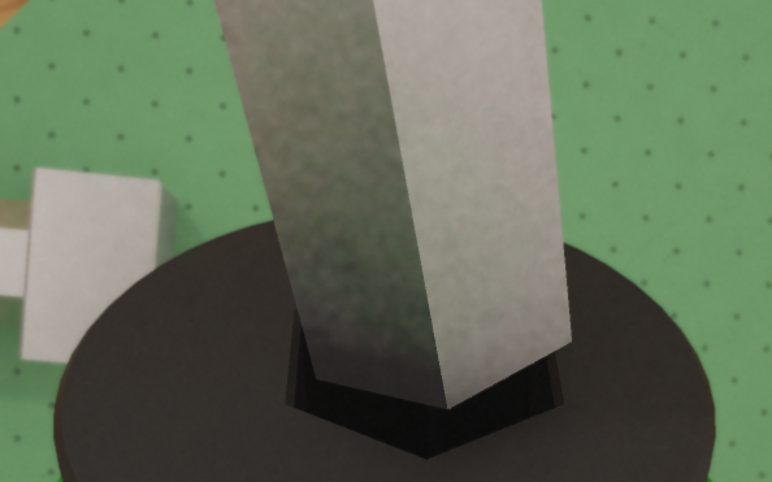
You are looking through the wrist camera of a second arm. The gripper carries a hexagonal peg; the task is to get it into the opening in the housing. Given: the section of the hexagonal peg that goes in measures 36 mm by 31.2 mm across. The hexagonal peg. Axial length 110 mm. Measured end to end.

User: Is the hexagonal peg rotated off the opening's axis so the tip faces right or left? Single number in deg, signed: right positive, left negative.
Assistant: 10

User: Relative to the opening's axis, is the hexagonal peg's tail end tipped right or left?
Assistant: left

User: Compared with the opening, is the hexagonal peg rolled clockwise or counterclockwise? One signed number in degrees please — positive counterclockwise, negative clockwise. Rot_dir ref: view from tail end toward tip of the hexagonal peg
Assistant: 1

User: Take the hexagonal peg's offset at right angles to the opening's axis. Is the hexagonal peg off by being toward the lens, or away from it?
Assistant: Away from the lens, 0.8 mm.

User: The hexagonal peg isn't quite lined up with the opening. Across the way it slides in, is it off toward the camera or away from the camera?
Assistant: away

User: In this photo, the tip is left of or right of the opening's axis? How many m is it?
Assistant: 0.0021 m right

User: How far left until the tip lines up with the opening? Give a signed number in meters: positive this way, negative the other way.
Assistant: 0.0021

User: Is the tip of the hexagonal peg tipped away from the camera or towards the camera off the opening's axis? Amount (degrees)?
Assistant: 1 degree away
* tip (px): (439, 323)
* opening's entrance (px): (422, 354)
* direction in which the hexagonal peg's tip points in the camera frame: [0.17, 0.76, 0.63]
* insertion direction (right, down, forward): [0.00, 0.77, 0.64]
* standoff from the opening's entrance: 0.0044 m
